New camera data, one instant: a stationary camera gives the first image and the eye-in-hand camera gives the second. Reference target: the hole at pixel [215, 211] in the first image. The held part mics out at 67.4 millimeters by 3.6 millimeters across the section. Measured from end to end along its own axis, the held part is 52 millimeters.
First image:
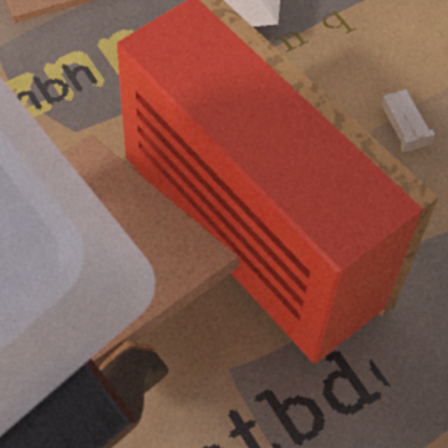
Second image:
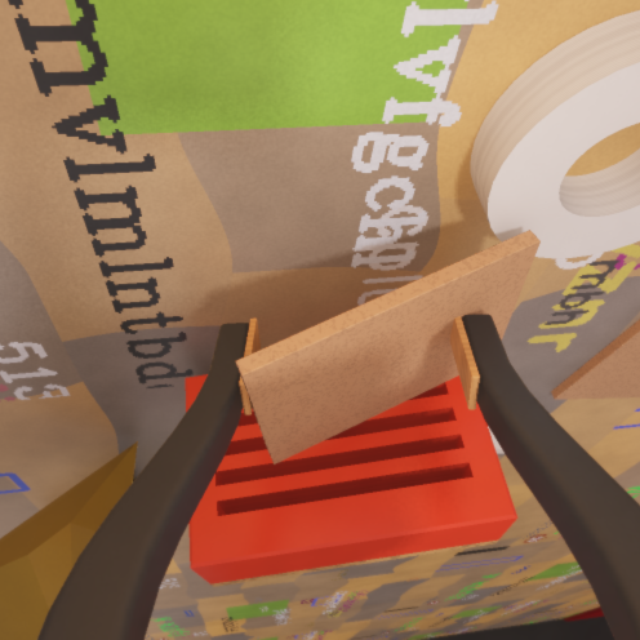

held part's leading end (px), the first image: (160,194)
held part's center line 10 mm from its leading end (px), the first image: (130,214)
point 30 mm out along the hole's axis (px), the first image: (124,275)
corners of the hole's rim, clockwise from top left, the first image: (137,124), (303,301), (302,307), (137,132)
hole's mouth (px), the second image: (334,432)
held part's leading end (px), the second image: (384,404)
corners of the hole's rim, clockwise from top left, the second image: (213,443), (452,407), (456,420), (214,457)
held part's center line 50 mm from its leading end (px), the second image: (393,304)
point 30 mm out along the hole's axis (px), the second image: (329,386)
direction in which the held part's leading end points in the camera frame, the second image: [0.09, 0.56, 0.83]
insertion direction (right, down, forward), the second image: [0.09, 0.56, 0.83]
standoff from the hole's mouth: 7 mm
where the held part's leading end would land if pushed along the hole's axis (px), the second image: (383,414)
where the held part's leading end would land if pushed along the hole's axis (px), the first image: (181,180)
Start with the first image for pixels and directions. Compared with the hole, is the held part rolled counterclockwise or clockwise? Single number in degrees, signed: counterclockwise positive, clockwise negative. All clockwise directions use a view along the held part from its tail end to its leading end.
18
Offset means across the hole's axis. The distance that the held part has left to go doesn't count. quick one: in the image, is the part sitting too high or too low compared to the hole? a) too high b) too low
a
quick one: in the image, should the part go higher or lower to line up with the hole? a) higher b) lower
b
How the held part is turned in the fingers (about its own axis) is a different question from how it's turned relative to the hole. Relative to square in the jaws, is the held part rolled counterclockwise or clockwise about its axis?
counterclockwise
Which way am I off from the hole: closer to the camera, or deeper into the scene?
Deeper into the scene.
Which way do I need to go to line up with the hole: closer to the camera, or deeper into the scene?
Closer to the camera.
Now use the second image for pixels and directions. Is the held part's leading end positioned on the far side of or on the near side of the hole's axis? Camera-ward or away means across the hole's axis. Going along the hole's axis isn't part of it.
far side
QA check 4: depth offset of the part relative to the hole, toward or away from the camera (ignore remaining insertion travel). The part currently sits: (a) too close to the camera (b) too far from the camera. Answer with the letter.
b
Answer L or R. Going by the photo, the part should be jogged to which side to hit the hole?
L
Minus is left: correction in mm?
-14 mm
